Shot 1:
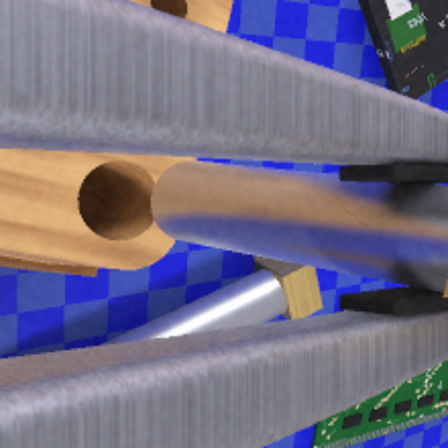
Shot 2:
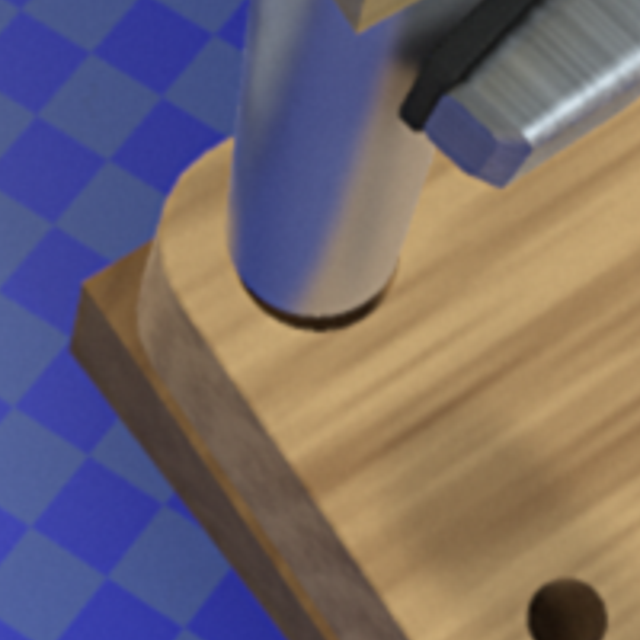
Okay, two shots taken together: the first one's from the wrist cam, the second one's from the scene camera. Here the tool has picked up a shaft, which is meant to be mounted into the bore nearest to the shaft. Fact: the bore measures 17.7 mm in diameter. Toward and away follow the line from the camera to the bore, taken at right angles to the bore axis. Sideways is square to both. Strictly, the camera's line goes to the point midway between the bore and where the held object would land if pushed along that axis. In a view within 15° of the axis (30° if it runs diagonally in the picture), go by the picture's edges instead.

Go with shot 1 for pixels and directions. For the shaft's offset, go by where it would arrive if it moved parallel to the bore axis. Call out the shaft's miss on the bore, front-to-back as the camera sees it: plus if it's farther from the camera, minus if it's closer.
+4.3 mm
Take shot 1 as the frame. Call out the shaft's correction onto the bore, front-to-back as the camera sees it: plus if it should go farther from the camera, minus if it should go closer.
-4.3 mm
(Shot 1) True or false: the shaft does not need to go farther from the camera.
True
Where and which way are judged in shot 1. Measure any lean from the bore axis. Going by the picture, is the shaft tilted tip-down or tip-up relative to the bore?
tip-up
